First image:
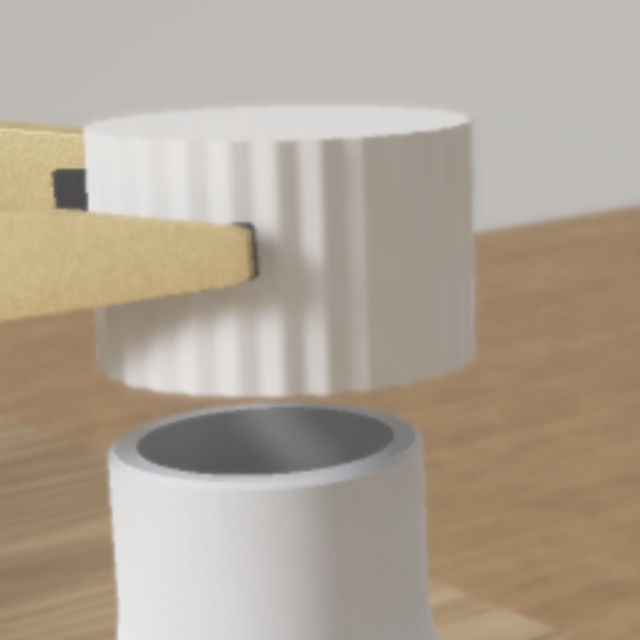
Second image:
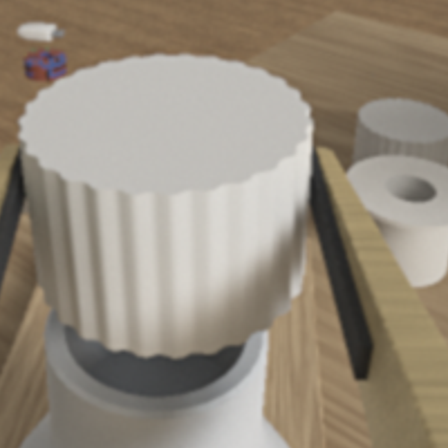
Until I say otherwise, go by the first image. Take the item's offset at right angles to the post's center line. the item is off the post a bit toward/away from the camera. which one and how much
toward, 3.0 mm
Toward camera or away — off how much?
3.0 mm toward the camera.
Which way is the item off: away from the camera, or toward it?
toward
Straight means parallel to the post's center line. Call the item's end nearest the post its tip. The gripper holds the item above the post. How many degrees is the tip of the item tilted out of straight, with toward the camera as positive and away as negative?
+2°
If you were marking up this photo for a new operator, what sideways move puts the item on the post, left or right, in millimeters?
Left, 2.8 mm
